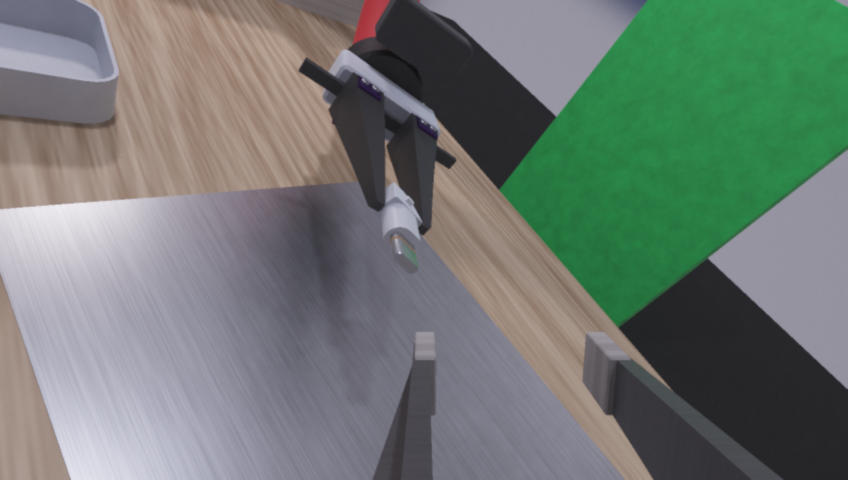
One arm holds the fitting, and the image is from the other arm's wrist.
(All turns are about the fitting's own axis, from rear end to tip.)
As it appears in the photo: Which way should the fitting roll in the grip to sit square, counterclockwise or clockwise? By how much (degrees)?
16° counterclockwise

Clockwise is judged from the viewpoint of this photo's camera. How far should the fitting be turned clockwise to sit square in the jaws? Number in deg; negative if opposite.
-16

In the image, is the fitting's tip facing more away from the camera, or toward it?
toward

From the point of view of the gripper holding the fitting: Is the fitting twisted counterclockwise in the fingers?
yes

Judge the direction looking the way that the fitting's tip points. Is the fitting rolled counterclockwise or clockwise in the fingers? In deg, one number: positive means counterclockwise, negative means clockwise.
16
